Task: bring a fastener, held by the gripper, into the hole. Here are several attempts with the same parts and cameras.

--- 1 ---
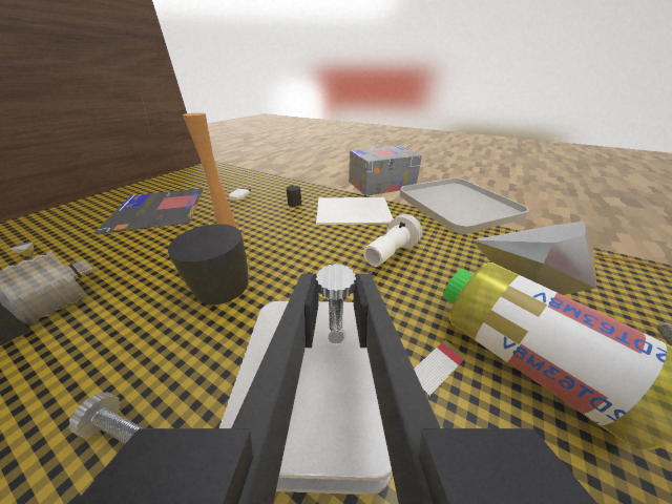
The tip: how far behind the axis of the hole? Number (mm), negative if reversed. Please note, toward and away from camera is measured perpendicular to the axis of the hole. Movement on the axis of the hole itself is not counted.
0.0
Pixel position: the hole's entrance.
[335, 335]
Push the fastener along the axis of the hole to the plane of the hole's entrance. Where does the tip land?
[335, 335]

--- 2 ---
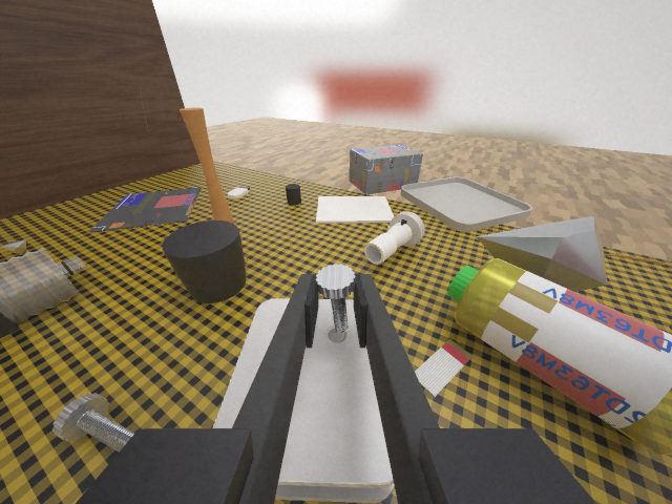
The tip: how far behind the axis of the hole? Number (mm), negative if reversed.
3.1
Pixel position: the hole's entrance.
[336, 333]
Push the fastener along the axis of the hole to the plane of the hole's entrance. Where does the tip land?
[341, 329]

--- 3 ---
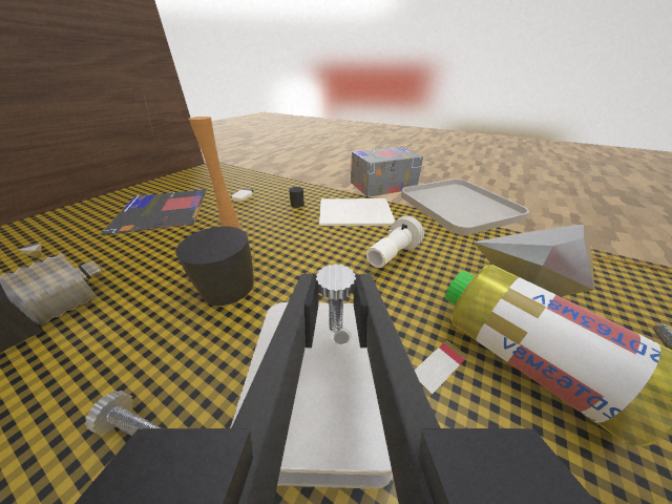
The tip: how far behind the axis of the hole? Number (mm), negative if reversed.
-2.7
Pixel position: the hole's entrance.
[341, 335]
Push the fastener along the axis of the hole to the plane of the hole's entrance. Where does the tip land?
[335, 339]
